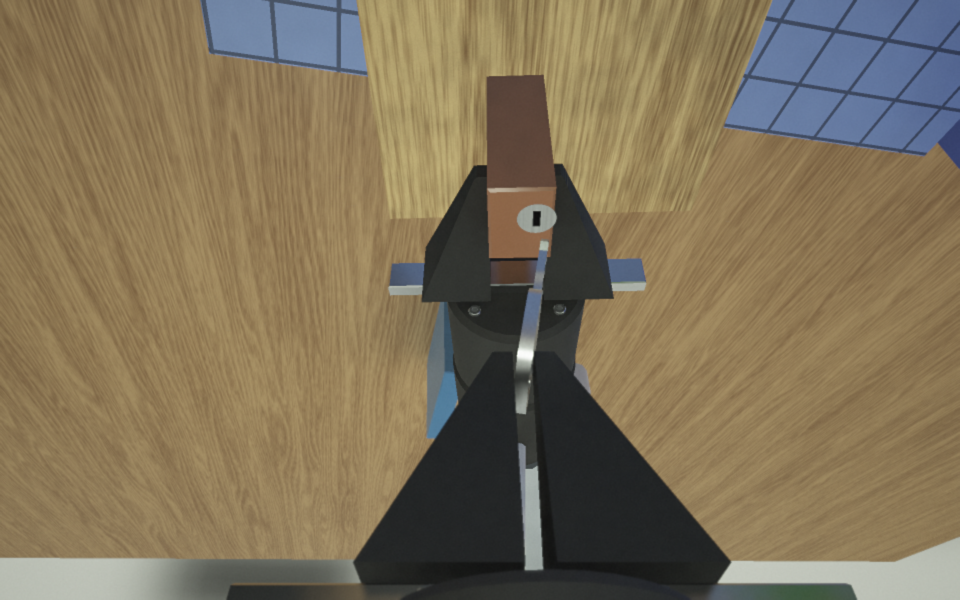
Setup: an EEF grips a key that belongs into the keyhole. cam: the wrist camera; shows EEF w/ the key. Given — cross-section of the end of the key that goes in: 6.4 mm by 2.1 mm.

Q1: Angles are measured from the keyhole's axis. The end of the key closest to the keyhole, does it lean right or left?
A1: It leans right.

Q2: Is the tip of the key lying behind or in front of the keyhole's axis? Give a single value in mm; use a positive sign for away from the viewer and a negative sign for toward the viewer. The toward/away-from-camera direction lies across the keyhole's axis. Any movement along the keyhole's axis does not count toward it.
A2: -12.2

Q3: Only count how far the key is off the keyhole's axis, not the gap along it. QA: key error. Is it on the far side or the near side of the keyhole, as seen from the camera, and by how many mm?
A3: Near side, 12.2 mm
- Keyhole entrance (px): (536, 218)
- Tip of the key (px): (545, 241)
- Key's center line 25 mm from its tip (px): (533, 313)
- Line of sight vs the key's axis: 47 degrees
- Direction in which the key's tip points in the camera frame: [0.18, -0.78, 0.60]
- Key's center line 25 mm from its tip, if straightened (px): (551, 313)
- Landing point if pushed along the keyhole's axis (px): (540, 189)
